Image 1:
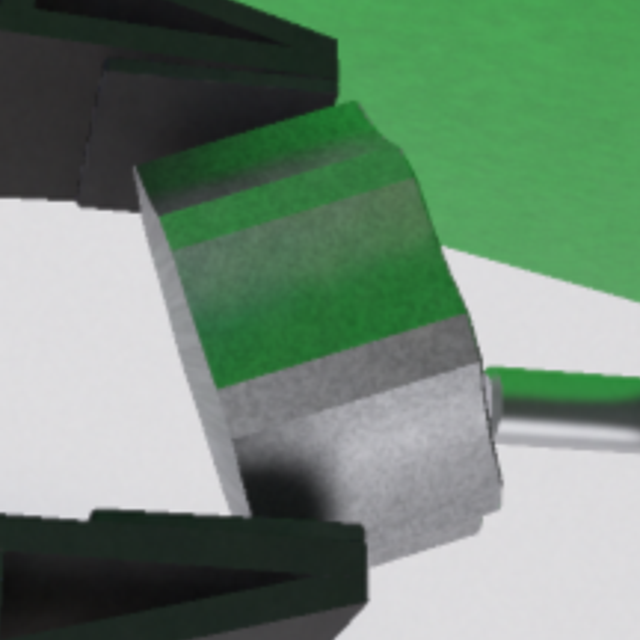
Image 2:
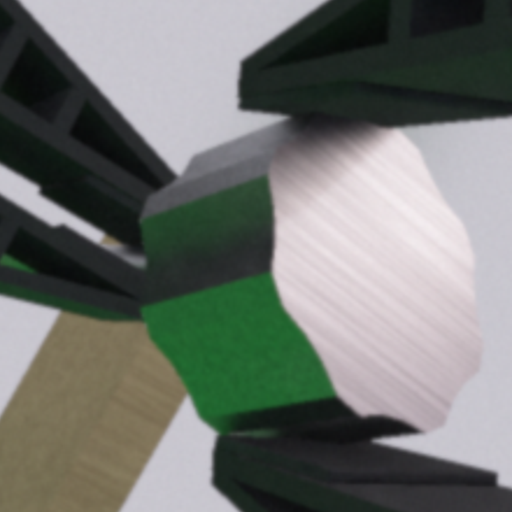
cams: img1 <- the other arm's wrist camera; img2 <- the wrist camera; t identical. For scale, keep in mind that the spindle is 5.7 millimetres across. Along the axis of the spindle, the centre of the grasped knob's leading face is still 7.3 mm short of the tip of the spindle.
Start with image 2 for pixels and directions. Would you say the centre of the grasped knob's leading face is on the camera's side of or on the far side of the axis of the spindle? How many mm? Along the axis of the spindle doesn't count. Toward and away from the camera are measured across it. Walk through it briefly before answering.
Image 2: leading end at (244, 298), spindle at (271, 279)
Image 1: leading end at (416, 317), spindle at (481, 404)
Let g be the gap along the axis, d the offset away from image 2's camera, and s the offset downward in image 2
s ≈ 2.3 mm
In image 2 it looks -2.4 mm out along the axis: 0.6 g + 0.8 d - 0.01 s = -2.4
In image 1 it looks 4.7 mm out along the axis: 0.94 g + 0.3 d + 0.14 s = 4.7
Solving: g = 7.4 mm, d = -8.5 mm
So: camera's side, 8.5 mm
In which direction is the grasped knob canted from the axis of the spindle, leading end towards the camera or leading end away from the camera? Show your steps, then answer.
Leading end at (244, 298)
10 mm back along its center line: (330, 276)
If it were straight, that would be at (311, 306)
The difference has a component of 21.5 px away from the camera
At about 9.06 px/mm, that's 21.5 / 9.06 = 2.4 mm
Its back end leans asin(2.4 / 10) = 14° that way, so its leading end points towards the camera
So: towards
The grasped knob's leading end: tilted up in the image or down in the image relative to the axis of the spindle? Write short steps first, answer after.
Leading end at (244, 298)
10 mm back along its center line: (330, 276)
If it were straight, that would be at (311, 306)
The difference has a component of 31.3 px up in the image
At about 10.8 px/mm, that's 31.3 / 10.8 = 2.9 mm
Its back end leans asin(2.9 / 10) = 17° that way, so its leading end points down in the image
So: down
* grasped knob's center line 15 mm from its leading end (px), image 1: (204, 382)
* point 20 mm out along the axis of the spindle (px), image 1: (209, 384)
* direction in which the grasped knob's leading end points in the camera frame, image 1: [0.95, -0.29, 0.05]
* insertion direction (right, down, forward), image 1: [0.99, 0.08, 0.14]
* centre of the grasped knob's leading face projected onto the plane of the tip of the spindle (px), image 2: (201, 294)
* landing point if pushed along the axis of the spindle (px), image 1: (520, 325)
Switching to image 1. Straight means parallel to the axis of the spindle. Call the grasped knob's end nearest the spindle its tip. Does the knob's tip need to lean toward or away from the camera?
It needs to lean away from the camera.
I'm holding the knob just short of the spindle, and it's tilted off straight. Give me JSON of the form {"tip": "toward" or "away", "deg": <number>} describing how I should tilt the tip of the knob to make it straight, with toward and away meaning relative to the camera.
{"tip": "away", "deg": 5}
